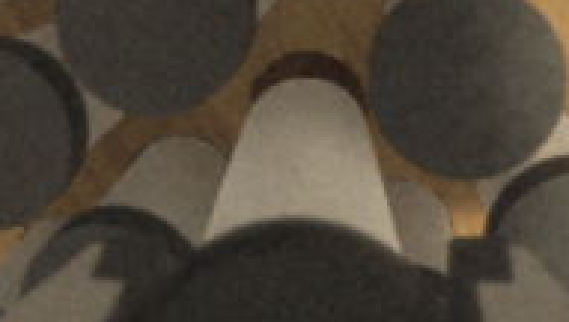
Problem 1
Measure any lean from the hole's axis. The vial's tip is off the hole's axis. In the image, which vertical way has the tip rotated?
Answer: Down
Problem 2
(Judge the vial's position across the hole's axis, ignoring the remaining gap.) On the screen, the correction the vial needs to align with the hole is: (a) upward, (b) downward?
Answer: (a) upward
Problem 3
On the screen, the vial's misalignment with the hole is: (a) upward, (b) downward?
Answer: (b) downward
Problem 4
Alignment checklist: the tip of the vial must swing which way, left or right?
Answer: right
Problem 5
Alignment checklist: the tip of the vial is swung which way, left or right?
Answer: left
